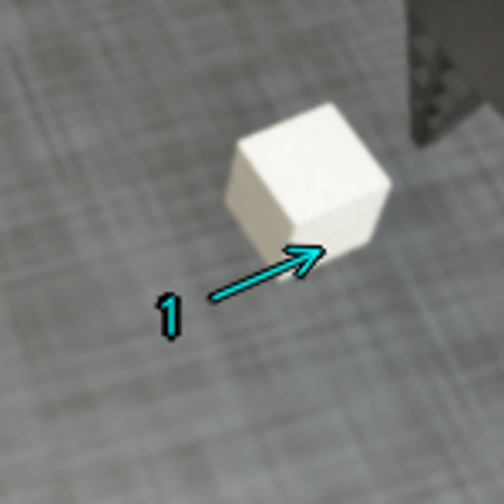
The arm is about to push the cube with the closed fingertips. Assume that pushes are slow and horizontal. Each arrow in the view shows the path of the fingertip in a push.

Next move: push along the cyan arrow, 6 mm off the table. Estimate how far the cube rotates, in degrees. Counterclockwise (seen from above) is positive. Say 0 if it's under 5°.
23
